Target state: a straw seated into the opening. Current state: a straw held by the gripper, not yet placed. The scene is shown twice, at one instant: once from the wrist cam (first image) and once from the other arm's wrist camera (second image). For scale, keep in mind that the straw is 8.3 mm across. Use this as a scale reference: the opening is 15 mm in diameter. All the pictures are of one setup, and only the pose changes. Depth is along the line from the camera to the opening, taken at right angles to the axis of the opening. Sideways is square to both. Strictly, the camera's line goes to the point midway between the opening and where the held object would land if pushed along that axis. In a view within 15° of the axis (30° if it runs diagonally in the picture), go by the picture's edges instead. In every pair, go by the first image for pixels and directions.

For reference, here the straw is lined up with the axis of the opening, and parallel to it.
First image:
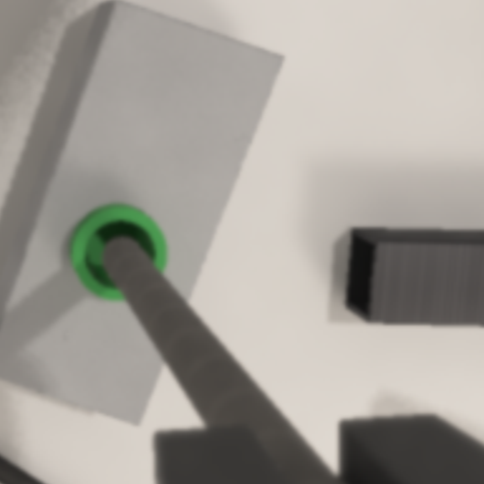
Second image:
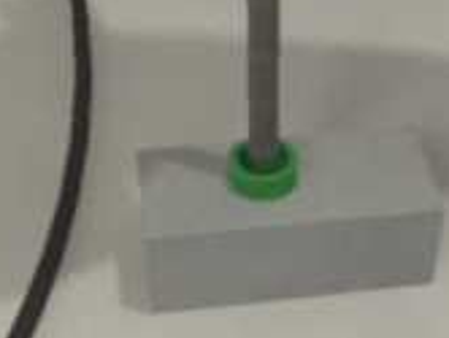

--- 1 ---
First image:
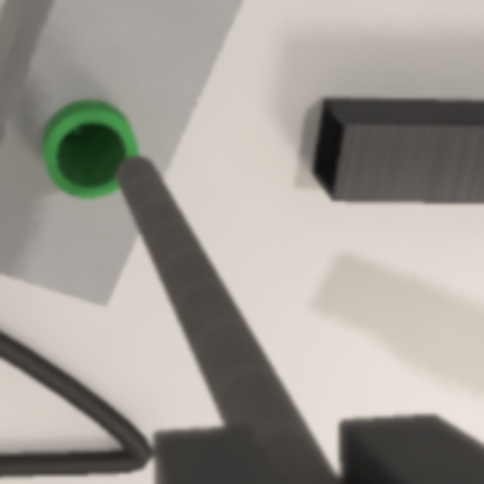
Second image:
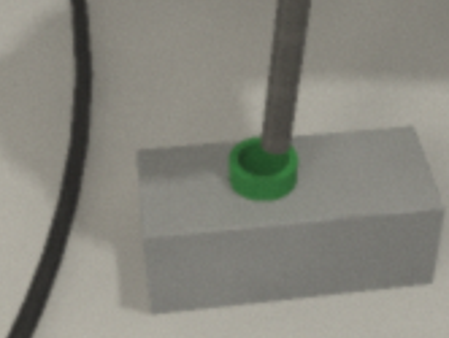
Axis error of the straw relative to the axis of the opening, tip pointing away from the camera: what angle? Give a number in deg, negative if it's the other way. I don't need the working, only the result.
8
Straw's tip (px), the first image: (136, 175)
